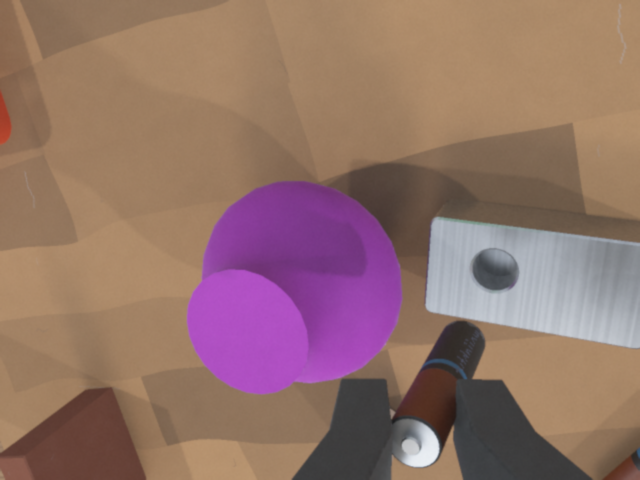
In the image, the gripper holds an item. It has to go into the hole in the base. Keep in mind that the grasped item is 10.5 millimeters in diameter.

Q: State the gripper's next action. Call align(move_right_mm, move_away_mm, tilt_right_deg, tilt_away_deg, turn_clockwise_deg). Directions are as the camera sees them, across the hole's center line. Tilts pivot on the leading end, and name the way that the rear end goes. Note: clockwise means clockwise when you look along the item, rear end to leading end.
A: align(0.6, -1.1, 2, 1, 0)
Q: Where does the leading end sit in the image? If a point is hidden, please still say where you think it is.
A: [463, 340]
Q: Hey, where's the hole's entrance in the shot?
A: [494, 271]
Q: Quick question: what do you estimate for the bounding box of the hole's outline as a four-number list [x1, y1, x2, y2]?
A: [471, 250, 516, 291]
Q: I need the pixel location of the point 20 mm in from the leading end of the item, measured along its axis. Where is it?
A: [443, 380]
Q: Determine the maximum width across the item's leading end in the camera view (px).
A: 44
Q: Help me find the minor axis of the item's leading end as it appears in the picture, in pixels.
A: 38
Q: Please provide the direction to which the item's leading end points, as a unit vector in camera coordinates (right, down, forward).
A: [0.39, -0.27, 0.88]
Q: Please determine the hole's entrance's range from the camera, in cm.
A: 20.3 cm
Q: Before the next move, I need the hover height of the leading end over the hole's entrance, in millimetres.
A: 44
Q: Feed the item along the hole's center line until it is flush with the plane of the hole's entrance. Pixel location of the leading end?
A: [490, 273]
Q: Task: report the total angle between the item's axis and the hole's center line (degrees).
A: 2
